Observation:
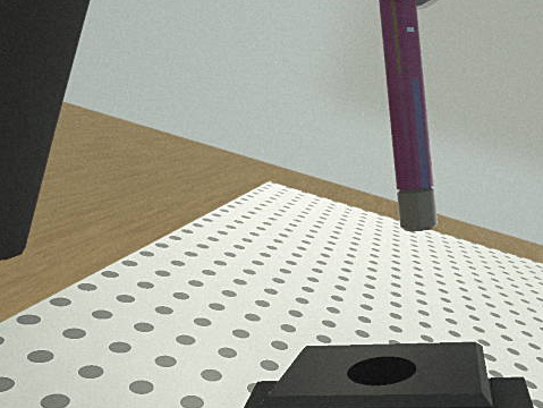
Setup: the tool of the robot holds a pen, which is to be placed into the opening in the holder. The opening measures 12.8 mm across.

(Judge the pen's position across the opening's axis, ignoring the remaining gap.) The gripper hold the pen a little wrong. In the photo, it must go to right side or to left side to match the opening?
Left side
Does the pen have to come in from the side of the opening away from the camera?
Yes
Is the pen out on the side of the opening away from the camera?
Yes
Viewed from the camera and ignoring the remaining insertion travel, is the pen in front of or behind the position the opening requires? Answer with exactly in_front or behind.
behind
